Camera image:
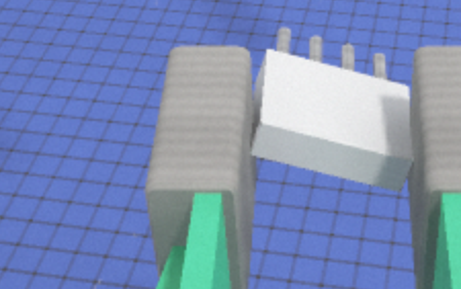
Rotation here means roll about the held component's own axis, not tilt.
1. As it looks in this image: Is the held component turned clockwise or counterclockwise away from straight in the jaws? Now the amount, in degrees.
Clockwise, 18°
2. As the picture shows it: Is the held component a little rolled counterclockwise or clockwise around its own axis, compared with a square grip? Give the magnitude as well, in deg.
Clockwise, 18°
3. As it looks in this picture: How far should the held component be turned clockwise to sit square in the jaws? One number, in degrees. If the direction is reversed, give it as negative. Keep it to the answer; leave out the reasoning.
-18
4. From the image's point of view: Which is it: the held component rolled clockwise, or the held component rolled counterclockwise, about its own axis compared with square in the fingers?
Clockwise
